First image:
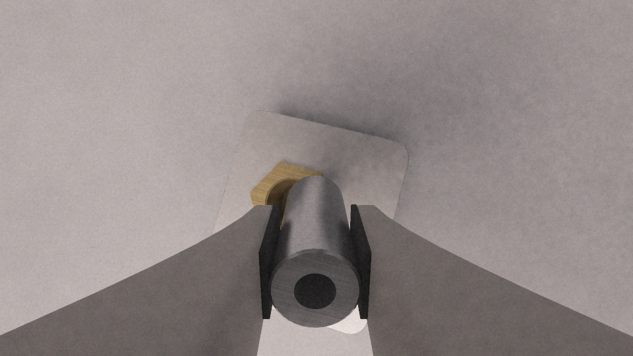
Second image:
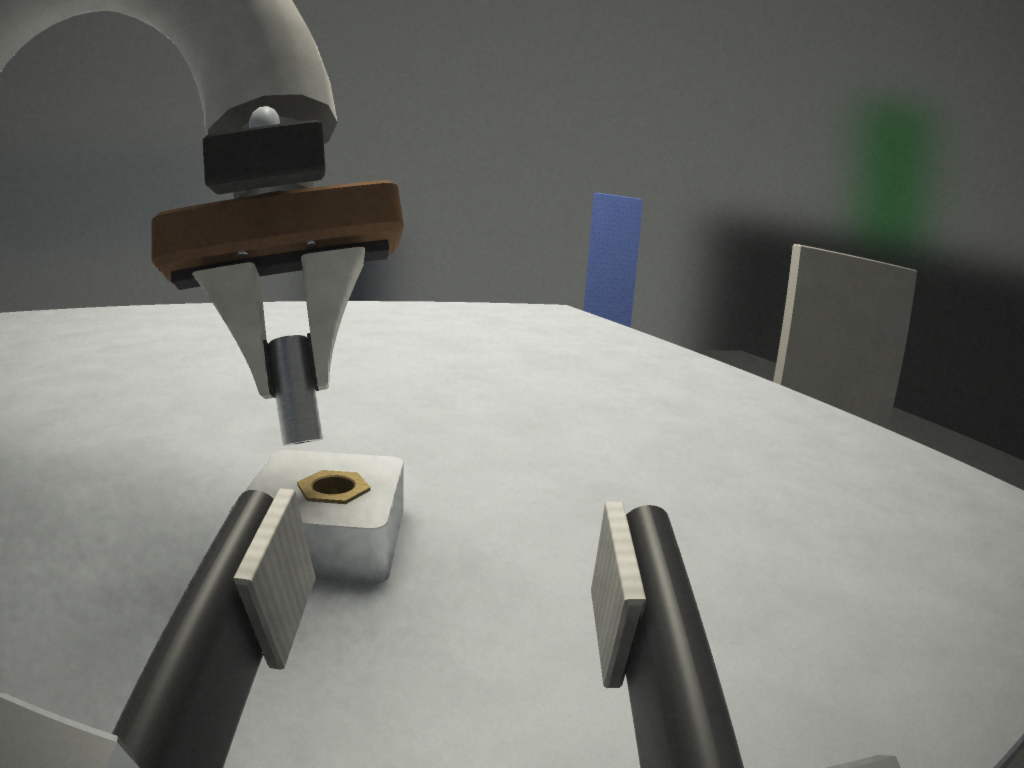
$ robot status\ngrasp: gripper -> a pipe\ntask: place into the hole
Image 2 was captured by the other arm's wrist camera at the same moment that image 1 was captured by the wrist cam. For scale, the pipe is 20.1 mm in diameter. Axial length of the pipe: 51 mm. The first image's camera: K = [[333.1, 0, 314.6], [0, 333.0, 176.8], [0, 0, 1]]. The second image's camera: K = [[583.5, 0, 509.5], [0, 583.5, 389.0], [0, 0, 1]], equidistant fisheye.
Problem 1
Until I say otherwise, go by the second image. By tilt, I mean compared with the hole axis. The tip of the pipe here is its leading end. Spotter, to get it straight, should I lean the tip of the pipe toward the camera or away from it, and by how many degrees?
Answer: Away from the camera, 24°
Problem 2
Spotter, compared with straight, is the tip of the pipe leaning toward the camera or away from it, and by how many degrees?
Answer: Toward the camera, 24°
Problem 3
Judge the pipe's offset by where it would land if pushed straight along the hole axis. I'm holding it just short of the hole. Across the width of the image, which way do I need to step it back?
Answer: To the right.
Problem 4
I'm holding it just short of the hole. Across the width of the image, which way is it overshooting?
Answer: To the left.
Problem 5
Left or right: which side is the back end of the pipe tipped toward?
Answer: Left
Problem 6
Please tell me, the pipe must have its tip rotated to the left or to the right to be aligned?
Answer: To the left.
